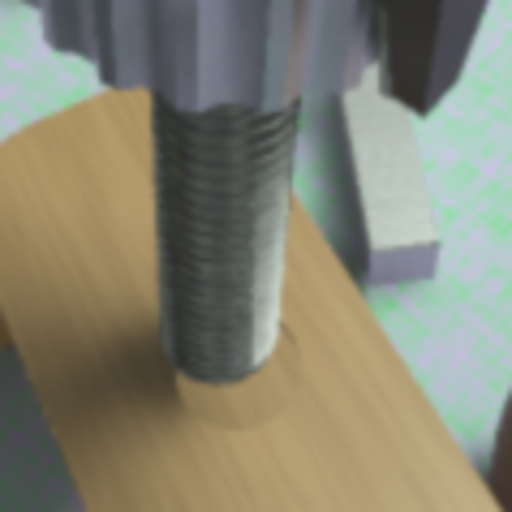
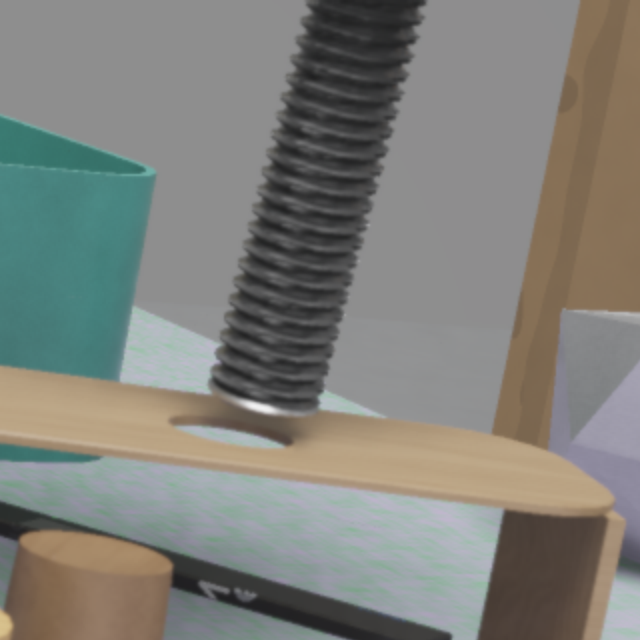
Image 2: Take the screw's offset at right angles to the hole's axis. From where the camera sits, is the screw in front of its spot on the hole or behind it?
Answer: behind

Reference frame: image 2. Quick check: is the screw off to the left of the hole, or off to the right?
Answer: It's off to the right.

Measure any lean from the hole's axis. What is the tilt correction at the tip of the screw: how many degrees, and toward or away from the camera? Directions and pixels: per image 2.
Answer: 5.8° toward the camera

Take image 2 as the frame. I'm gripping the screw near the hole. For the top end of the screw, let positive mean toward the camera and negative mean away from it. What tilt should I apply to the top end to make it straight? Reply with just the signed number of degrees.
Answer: -5.8

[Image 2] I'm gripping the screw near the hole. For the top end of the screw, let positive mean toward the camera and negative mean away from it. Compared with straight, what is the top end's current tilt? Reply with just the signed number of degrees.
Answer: 5.8

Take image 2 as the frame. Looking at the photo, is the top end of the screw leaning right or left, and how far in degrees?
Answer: Right, 3.8°

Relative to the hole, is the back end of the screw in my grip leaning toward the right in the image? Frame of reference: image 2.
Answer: Yes

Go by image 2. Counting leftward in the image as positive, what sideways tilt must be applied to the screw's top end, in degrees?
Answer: 3.8°
